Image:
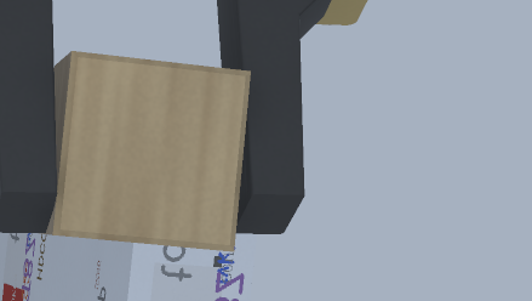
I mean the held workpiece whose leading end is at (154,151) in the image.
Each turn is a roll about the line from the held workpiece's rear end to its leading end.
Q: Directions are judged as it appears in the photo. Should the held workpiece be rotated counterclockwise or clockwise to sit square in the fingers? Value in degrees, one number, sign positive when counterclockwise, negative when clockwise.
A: 5.0

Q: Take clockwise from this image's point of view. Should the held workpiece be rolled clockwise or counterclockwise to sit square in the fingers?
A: counterclockwise
